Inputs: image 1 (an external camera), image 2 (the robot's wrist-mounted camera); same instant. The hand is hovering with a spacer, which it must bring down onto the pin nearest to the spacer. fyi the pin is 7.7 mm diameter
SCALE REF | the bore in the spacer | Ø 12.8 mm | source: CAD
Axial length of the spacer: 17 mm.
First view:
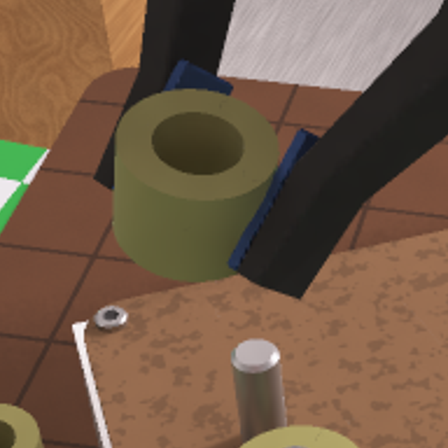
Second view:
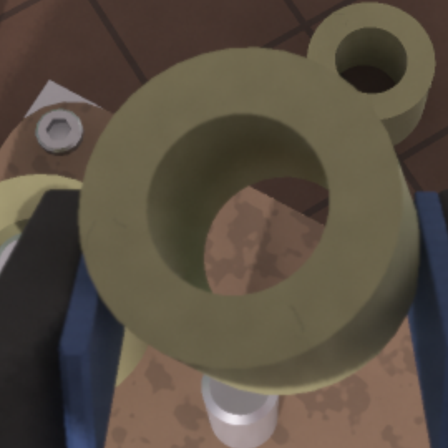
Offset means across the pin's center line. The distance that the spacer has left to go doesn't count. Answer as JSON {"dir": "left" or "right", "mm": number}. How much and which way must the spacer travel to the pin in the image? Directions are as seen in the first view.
{"dir": "right", "mm": 7}

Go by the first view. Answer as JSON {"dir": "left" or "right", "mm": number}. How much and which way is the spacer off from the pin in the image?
{"dir": "left", "mm": 7}

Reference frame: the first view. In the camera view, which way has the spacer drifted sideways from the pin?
To the left

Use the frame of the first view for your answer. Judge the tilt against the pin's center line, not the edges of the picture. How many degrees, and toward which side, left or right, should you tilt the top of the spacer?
9.3 degrees, left

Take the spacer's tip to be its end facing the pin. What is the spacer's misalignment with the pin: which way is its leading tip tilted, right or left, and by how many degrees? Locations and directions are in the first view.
Left, 9.3 degrees

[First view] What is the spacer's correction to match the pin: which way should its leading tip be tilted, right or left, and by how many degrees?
Right, 9.3 degrees

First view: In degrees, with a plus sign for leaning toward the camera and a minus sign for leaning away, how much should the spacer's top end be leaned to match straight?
-7.0°

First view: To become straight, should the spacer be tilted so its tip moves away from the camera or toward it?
It should be tilted so its tip moves toward the camera.

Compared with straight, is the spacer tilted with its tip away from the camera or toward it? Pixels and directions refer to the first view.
It's tilted with its tip away from the camera.
